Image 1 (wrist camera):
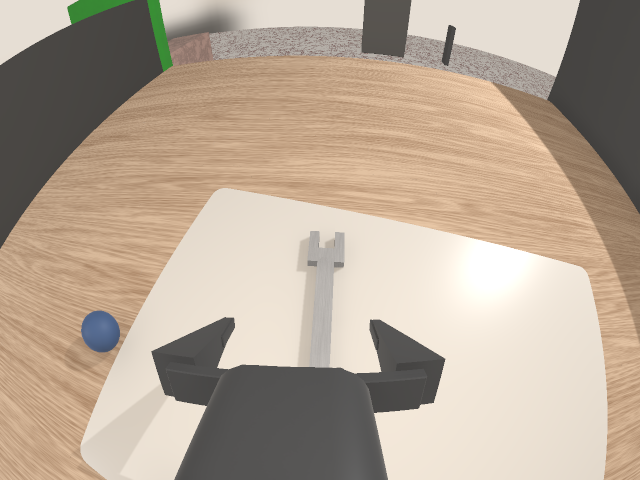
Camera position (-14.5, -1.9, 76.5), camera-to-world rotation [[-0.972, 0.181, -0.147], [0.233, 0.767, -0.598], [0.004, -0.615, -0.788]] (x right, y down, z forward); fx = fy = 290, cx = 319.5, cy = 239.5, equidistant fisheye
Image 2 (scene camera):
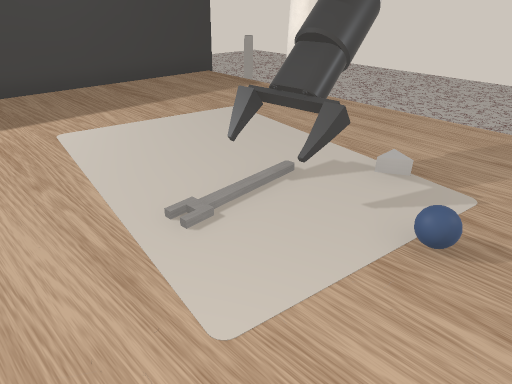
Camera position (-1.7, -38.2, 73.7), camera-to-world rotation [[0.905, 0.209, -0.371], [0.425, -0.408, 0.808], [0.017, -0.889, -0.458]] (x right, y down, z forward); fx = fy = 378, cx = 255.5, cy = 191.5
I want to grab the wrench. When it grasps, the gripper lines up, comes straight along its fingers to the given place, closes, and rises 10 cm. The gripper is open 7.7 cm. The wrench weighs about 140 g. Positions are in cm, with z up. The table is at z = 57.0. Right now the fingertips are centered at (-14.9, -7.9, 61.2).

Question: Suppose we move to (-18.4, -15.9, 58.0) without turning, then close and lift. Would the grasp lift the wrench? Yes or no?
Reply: No
